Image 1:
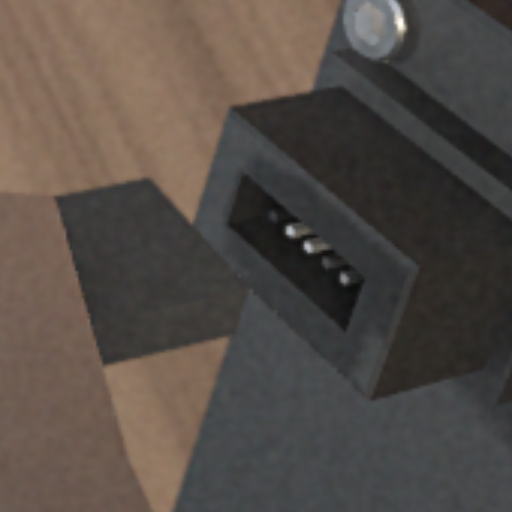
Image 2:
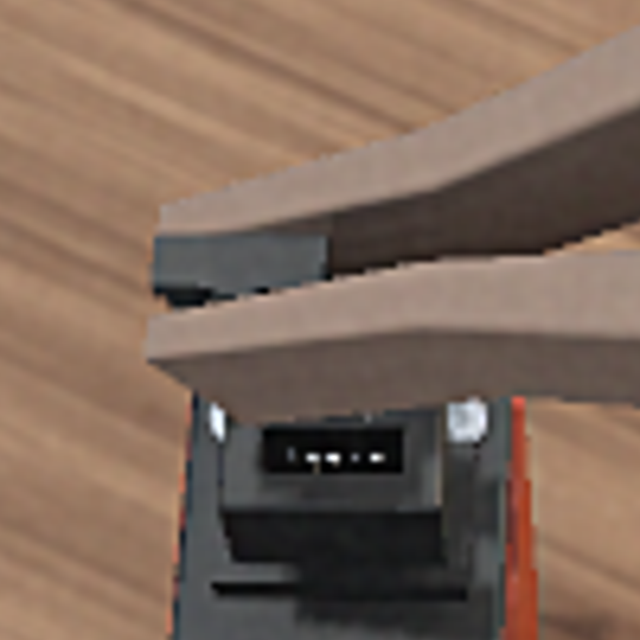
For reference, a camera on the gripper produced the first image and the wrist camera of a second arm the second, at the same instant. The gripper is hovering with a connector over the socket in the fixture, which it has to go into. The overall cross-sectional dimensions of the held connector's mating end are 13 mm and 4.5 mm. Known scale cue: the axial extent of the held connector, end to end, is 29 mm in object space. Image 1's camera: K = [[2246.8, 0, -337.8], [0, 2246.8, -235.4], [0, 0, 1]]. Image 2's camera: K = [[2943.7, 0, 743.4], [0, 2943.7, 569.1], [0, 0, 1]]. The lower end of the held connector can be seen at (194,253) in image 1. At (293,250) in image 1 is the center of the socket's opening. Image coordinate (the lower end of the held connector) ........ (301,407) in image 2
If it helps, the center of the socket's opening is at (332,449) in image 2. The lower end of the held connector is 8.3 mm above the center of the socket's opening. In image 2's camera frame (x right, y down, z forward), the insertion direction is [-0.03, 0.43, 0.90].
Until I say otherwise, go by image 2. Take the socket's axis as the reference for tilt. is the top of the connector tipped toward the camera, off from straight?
yes
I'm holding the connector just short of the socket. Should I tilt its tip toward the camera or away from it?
Toward the camera.
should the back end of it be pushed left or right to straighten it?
right
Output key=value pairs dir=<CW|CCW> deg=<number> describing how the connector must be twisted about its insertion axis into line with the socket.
dir=CCW deg=3
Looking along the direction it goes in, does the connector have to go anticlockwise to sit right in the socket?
Yes
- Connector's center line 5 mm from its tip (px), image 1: (139,265)
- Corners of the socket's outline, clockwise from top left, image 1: (243,171), (365,277), (345,332), (226,224)
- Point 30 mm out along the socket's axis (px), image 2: (299,285)
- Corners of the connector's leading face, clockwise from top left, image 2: (234,383), (373,386), (369,431), (229,427)
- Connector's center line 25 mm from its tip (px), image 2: (248,282)
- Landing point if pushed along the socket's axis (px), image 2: (310,449)
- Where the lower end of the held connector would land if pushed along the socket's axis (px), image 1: (275,234)
